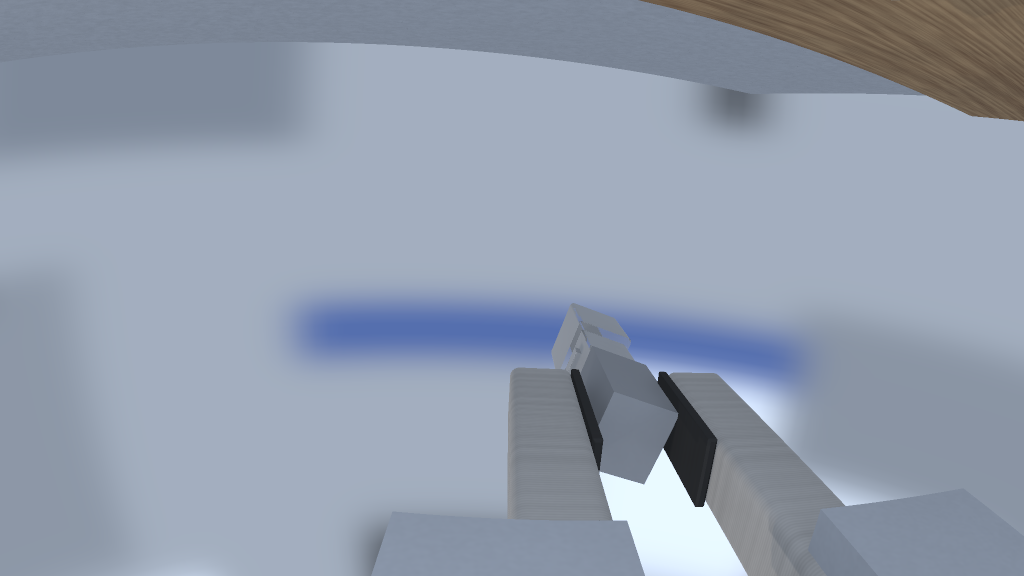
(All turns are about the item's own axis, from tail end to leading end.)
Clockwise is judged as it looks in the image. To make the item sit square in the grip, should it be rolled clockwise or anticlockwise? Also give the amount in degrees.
17.8° anticlockwise
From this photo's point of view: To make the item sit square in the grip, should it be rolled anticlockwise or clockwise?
Anticlockwise
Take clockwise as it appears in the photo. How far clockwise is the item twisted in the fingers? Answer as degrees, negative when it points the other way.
17.8
